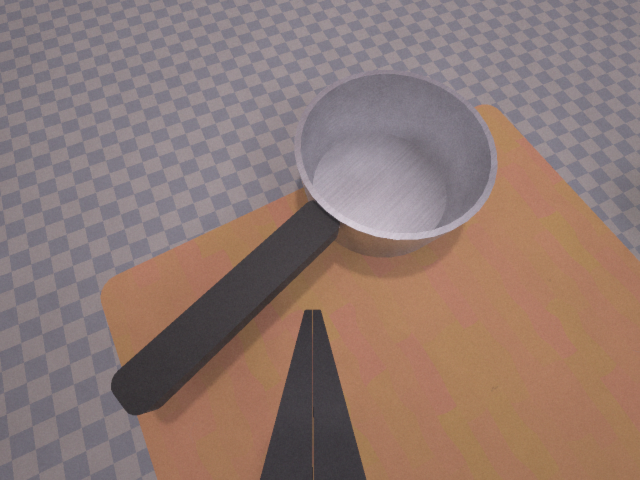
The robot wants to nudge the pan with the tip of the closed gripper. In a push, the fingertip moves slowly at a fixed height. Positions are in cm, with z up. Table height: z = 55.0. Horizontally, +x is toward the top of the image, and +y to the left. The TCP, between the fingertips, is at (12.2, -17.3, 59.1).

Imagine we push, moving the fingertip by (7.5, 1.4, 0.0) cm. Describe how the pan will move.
It slides, and turns clockwise by about 35° (seen from above).
